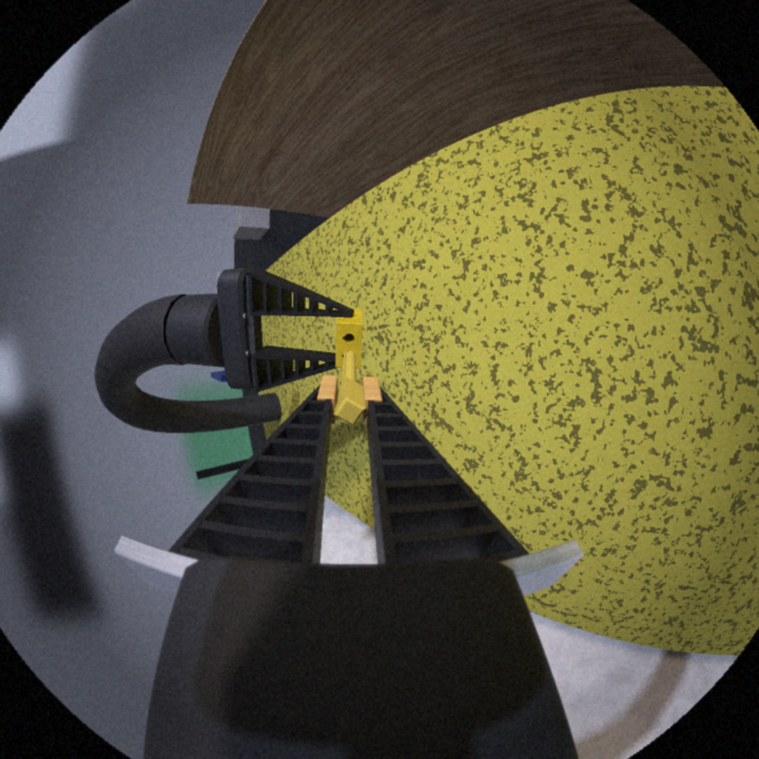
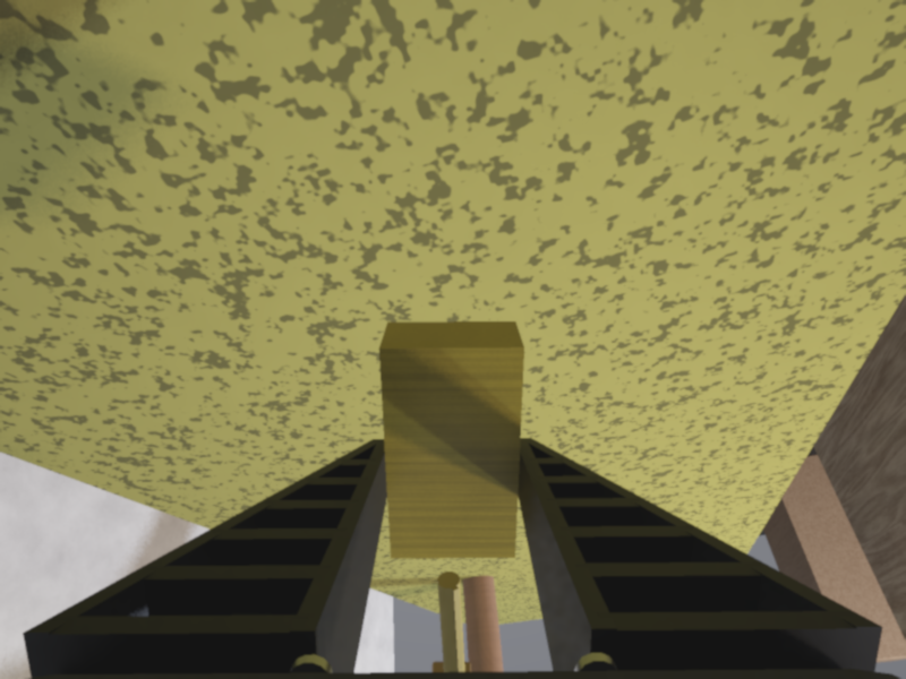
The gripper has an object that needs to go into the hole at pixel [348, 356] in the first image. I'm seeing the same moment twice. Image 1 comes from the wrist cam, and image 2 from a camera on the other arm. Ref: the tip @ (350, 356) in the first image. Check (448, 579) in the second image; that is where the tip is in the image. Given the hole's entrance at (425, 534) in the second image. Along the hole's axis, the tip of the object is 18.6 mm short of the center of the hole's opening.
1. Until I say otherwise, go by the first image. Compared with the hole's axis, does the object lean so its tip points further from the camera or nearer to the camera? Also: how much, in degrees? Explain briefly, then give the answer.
If it were straight, the object would be seen about 19° from end-on
It's seen about 17° from end-on
Its rear end leans 19 - 17 = 2° nearer to the camera, so its tip points further from the camera
So: further, 2°
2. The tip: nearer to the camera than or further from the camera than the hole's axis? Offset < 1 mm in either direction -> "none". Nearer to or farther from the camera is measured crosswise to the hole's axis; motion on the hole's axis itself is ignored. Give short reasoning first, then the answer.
The first image: tip at (350, 356), hole at (348, 356)
The second image: tip at (448, 579), hole at (425, 534)
Let g be the gap along the axis, d the offset away from the first image's camera, and s the offset to the right in the first image
s ≈ 1.3 mm
In the first image it looks -0.2 mm out along the axis: 0.33 g + 0.94 d - 0.01 s = -0.2
In the second image it looks 13.6 mm out along the axis: 0.77 g - 0.03 d - 0.64 s = 13.6
Solving: g = 18.5 mm, d = -6.7 mm
So: nearer
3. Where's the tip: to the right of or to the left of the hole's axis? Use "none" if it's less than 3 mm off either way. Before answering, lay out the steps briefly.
Tip at (350, 356), hole at (348, 356)
Gap along the axis ≈ 18.6 mm
Pushed straight in, it lands at (350, 348)
Its miss has a component of 1.7 px to the right
Scale that way ≈ 1.32 px/mm
Offset = 1.7 / 1.32 = 1.3 mm
So: none
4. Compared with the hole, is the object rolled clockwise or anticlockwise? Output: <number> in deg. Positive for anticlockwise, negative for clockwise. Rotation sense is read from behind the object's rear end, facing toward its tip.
-30
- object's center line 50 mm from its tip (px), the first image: (349, 383)
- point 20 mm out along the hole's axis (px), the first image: (348, 365)
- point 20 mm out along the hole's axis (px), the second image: (427, 586)
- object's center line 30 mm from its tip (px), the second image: (453, 649)
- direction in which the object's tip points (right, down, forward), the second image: [-0.05, -0.93, -0.36]
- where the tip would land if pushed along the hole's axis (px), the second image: (448, 531)
